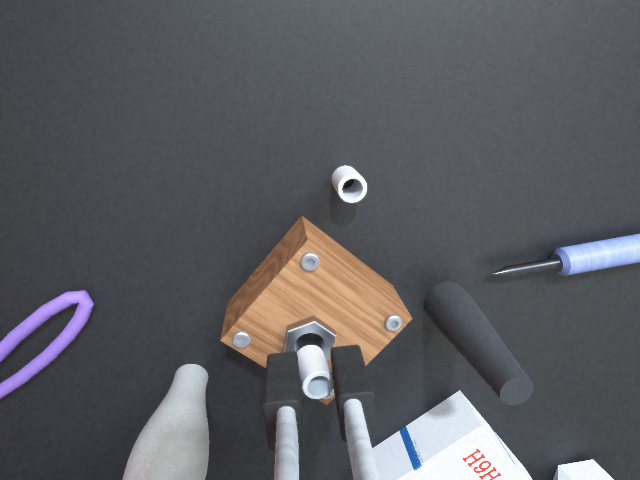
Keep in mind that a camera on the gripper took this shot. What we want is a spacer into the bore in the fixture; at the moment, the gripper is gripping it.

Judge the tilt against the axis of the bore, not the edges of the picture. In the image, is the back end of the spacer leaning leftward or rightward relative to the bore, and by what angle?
Rightward, 6°
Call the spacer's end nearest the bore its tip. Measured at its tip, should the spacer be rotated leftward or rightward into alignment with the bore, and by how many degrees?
Rightward, 6°
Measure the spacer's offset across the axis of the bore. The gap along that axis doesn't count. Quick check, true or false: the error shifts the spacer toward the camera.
False
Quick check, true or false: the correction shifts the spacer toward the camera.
True
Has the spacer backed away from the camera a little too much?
Yes
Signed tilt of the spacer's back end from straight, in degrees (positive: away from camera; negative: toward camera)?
-3°
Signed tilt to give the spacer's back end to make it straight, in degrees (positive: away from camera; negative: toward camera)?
+3°
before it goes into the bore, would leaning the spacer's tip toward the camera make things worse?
no
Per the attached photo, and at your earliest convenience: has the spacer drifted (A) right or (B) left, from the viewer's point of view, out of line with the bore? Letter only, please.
B
